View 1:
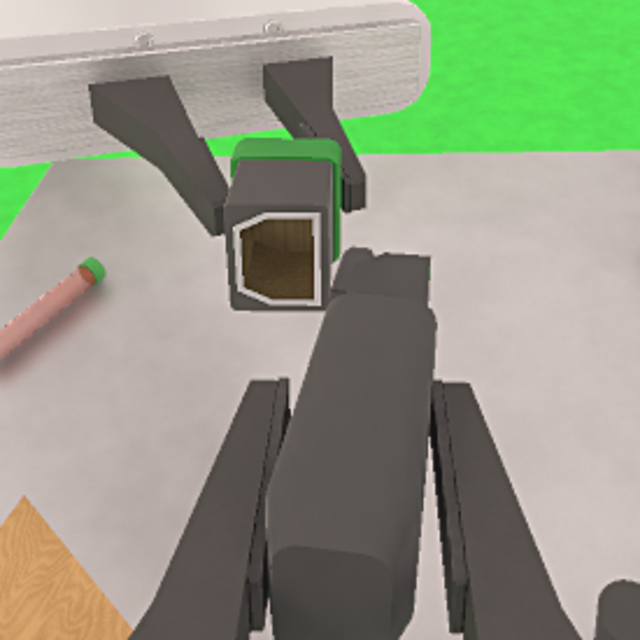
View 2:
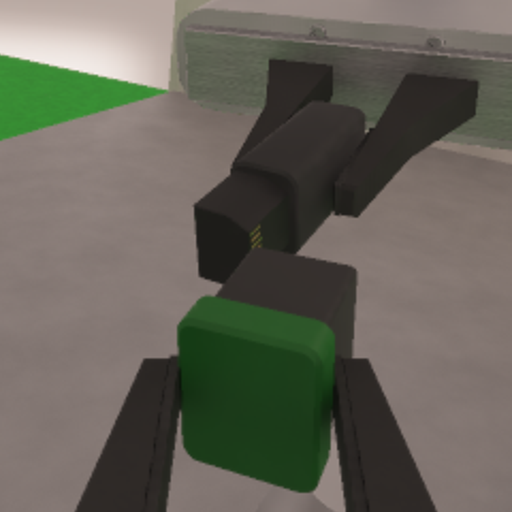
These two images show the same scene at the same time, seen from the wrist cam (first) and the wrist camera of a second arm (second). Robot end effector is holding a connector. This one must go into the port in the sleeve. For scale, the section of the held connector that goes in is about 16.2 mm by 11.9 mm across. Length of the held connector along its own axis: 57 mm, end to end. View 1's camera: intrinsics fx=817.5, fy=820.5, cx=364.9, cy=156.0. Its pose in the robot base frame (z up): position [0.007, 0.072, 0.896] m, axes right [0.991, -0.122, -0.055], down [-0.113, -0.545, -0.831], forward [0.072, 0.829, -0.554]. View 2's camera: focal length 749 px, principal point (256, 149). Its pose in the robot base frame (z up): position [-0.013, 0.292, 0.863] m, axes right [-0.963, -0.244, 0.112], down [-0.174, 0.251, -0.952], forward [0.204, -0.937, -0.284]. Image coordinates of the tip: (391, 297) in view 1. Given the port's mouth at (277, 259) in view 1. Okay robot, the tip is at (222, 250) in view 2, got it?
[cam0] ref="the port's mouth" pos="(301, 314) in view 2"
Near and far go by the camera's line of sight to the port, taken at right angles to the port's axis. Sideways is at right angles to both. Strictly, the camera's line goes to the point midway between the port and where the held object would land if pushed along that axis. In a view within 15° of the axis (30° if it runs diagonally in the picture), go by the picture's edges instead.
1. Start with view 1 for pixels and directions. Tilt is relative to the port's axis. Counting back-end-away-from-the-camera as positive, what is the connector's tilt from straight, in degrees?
-4 degrees
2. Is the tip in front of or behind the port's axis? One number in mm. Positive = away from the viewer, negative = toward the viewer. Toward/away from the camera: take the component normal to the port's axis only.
-2.5
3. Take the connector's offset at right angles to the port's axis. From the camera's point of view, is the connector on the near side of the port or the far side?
The near side.
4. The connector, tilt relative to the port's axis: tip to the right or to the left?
right
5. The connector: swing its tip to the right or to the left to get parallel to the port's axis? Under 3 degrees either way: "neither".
left
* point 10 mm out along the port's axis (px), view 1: (271, 293)
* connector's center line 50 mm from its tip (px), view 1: (342, 550)
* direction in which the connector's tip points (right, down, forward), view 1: [0.13, -0.37, 0.92]
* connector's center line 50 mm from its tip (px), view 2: (331, 144)
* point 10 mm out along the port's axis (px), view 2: (319, 283)
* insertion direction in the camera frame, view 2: [-0.37, 0.35, -0.86]
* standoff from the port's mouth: 12.3 mm
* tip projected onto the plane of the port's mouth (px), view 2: (193, 284)
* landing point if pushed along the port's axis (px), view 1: (389, 255)
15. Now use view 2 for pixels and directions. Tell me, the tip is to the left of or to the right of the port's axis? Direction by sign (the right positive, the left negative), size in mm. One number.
-17.6
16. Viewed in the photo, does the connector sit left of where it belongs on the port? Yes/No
Yes
